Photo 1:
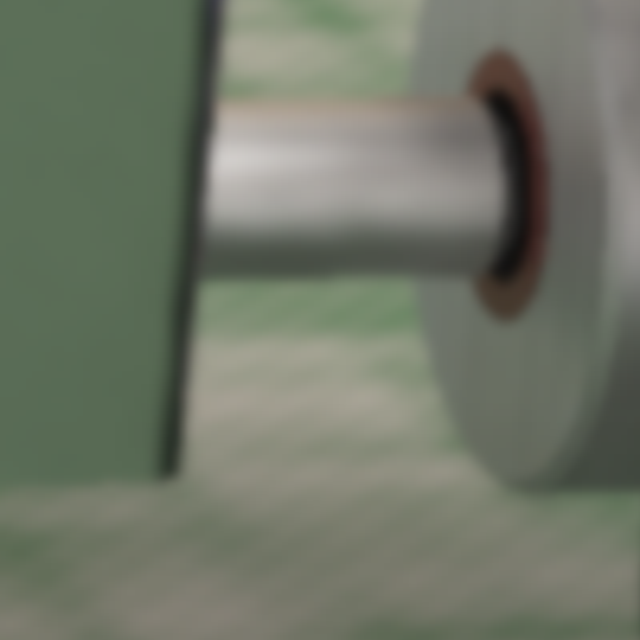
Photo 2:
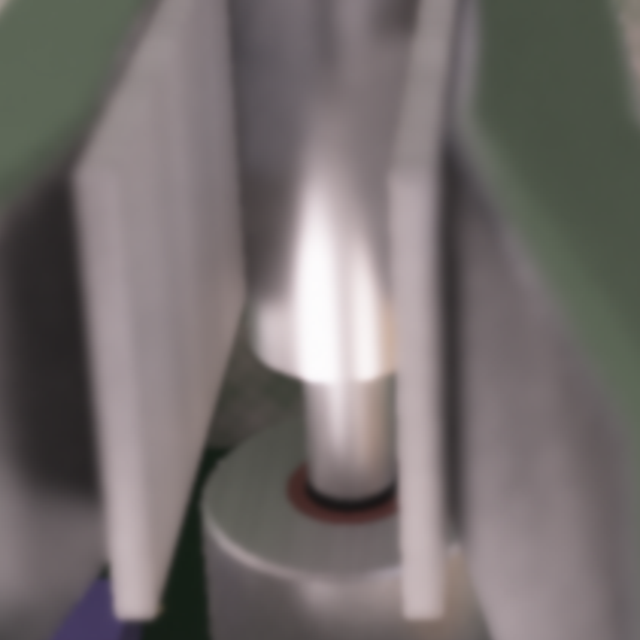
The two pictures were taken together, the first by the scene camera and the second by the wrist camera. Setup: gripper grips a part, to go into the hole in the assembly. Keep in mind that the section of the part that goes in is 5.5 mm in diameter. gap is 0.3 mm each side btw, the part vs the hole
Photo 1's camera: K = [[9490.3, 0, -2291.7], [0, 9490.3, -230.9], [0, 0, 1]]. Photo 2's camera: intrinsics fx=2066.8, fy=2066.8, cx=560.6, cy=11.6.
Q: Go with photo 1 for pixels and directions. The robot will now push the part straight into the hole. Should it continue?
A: Yes. It's lined up and straight, so slide it straight in.
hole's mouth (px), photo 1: [502, 186]
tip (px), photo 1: [497, 186]
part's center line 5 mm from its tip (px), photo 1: [335, 189]
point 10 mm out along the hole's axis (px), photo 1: [177, 191]
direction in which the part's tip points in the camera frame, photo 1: [1.00, -0.02, 0.05]
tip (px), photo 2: [353, 483]
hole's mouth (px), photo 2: [353, 485]
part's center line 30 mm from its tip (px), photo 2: [333, 37]
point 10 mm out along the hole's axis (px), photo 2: [347, 345]
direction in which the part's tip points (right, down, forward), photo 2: [0.00, 0.93, 0.36]
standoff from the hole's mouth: 0.2 mm
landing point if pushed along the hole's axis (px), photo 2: [353, 485]
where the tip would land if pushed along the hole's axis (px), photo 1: [502, 186]
